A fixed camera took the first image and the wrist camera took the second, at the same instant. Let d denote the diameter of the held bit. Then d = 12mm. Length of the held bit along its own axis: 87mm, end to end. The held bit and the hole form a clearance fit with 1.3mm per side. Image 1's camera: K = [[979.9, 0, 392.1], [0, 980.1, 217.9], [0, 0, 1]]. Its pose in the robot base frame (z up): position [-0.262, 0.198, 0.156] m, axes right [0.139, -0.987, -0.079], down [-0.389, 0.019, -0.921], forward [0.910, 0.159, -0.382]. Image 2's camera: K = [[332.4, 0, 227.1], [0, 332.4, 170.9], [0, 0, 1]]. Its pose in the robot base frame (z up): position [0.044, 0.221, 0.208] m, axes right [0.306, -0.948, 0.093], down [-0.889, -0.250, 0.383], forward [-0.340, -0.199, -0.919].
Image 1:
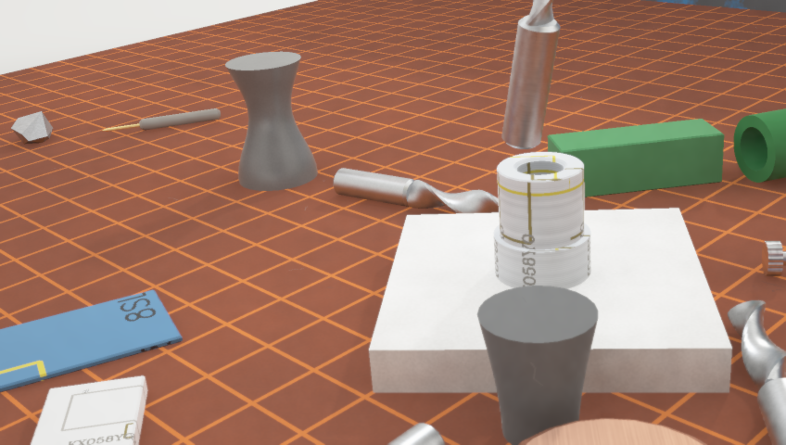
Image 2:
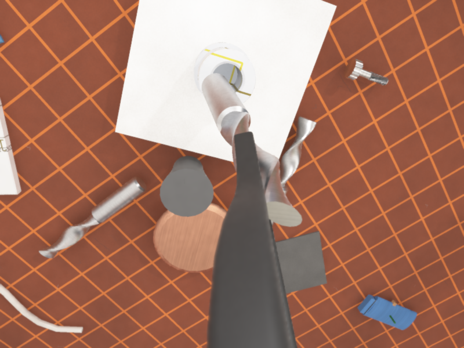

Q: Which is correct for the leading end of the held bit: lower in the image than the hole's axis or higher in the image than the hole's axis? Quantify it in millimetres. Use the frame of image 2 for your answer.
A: 1.4 mm lower

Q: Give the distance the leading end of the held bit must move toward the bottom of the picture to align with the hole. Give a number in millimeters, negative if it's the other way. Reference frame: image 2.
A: -1.4

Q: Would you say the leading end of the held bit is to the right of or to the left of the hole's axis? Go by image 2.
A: left

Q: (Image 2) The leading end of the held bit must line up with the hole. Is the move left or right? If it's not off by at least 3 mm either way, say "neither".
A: right

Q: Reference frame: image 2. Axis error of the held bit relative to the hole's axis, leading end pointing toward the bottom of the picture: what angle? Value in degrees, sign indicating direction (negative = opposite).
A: -10.8

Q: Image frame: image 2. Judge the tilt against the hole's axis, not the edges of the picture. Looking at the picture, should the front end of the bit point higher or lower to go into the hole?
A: lower
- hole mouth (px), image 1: [540, 165]
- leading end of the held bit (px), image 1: [520, 141]
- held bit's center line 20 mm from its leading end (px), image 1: [530, 81]
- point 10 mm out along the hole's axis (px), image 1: [539, 135]
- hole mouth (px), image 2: [227, 79]
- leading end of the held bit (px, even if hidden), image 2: [214, 86]
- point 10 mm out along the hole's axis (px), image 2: [229, 82]
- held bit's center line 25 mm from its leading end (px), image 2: [226, 108]
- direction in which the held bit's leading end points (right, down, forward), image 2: [-0.21, -0.54, 0.81]
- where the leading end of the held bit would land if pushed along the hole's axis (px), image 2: [213, 83]
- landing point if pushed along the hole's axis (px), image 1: [521, 169]

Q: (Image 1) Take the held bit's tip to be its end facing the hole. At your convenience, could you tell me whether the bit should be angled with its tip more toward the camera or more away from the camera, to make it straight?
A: Toward

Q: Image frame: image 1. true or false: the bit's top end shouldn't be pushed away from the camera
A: false
